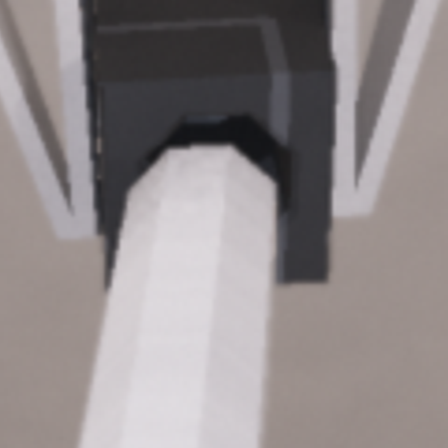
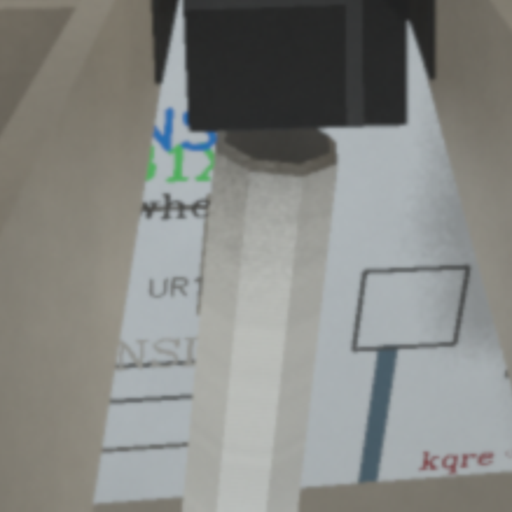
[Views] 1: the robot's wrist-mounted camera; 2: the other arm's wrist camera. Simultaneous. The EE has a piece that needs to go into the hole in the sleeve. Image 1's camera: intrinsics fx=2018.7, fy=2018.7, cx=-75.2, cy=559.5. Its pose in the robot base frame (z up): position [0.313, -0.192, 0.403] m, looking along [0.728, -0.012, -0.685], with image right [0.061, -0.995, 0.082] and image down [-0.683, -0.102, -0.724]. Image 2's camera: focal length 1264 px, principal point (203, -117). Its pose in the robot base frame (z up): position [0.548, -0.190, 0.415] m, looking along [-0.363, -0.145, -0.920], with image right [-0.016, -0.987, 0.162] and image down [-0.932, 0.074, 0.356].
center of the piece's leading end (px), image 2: (277, 138)
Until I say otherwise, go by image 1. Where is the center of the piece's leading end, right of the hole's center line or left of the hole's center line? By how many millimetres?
left, 2 mm
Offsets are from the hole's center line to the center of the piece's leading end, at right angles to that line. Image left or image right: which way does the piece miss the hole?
Image left
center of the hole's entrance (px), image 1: (217, 187)
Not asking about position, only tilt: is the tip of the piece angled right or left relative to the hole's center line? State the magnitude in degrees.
right, 7°
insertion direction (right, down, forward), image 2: [-0.04, -0.97, -0.24]
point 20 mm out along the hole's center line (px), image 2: (295, 255)
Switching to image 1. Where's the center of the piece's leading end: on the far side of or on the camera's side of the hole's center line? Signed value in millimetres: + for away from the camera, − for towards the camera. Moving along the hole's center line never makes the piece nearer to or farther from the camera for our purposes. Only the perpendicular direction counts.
-1
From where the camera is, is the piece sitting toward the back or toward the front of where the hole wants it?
front
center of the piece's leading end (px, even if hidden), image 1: (203, 209)
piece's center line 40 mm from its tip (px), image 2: (244, 454)
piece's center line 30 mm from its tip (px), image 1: (182, 376)
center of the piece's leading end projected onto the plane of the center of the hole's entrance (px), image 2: (275, 90)
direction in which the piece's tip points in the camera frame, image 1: [0.17, -0.59, 0.79]
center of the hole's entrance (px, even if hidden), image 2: (291, 87)
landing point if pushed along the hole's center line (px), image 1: (200, 183)
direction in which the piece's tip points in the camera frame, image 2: [0.08, -0.97, -0.24]
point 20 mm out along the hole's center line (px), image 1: (233, 286)
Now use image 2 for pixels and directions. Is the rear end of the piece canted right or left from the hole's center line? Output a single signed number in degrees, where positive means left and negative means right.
7
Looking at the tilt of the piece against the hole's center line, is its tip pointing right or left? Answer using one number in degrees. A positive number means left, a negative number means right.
-7
